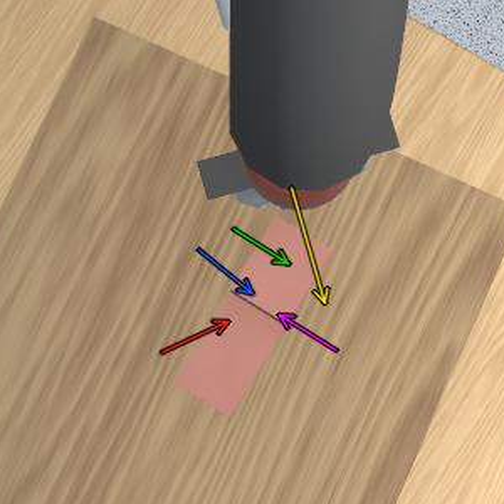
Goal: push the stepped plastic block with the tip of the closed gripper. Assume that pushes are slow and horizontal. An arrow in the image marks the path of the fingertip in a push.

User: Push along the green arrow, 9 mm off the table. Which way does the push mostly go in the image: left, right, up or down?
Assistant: right

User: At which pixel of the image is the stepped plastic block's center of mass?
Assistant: [261, 304]

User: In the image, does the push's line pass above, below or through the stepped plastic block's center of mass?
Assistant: Above it

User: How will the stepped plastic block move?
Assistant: It slides, and turns clockwise by about 25° (seen from above).
